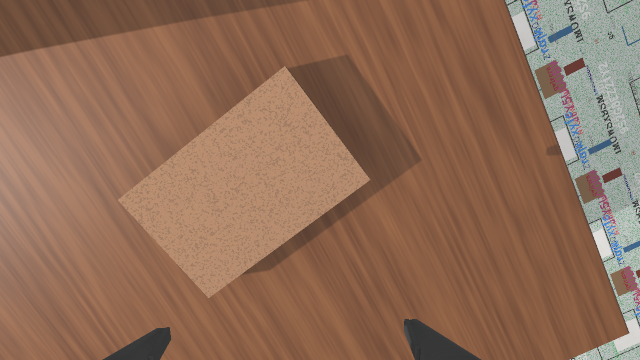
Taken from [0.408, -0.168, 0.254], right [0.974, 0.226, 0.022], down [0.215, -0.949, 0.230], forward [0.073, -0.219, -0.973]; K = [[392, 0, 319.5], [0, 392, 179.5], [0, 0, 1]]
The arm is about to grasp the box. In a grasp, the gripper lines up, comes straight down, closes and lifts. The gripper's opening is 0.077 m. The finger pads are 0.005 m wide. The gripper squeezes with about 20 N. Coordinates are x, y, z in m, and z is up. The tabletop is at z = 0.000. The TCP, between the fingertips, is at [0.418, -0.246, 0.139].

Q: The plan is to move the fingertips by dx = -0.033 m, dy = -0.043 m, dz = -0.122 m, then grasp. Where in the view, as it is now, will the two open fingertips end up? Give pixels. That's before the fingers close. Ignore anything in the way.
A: [175, 266] and [294, 262]

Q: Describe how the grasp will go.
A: It slips out as the fingers close.

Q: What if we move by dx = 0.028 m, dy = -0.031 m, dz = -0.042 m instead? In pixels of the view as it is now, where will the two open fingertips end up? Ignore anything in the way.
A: [254, 346] and [422, 340]

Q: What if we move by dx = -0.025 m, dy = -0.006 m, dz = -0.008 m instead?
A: [105, 320] and [326, 313]

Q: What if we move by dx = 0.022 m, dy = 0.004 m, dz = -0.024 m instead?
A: [250, 296] and [446, 290]

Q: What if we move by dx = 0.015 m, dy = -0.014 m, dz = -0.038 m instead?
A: [230, 312] and [407, 306]

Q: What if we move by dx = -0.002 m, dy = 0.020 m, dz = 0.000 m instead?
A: [174, 277] and [415, 269]

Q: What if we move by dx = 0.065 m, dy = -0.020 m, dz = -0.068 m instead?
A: [335, 309] and [482, 304]

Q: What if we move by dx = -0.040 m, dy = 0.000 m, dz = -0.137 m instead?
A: [183, 195] and [299, 192]

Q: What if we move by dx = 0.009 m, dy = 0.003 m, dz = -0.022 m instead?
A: [216, 297] and [416, 290]
